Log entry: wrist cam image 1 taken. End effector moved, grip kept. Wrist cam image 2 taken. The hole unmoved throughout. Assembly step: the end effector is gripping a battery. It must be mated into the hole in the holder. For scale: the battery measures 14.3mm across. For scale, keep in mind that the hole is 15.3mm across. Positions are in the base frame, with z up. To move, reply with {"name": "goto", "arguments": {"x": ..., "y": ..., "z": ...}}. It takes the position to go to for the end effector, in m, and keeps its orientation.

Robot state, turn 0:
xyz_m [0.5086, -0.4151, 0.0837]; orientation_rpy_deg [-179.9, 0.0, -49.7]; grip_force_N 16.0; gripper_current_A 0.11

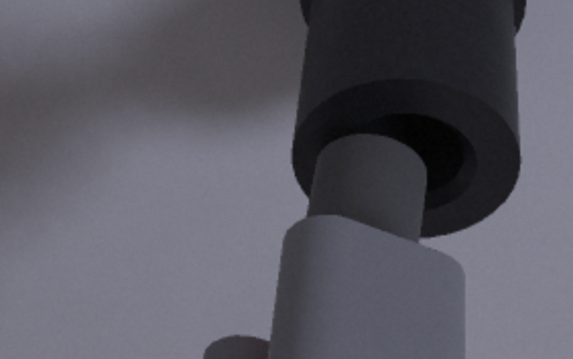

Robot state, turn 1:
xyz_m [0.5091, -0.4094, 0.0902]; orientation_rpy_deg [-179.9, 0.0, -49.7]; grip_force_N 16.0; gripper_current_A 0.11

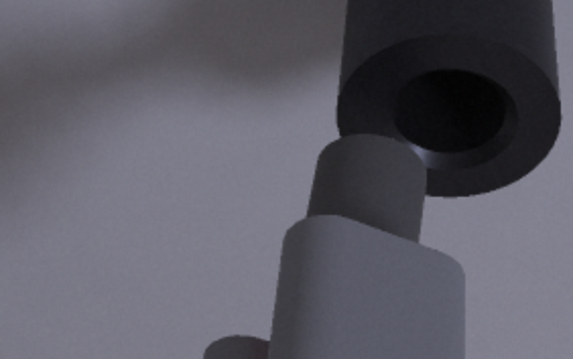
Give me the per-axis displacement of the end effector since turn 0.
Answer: [0.0005, 0.0057, 0.0065]
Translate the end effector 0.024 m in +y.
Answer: {"name": "goto", "arguments": {"x": 0.5091, "y": -0.3854, "z": 0.0902}}
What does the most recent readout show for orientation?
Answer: [-179.9, 0.0, -49.7]
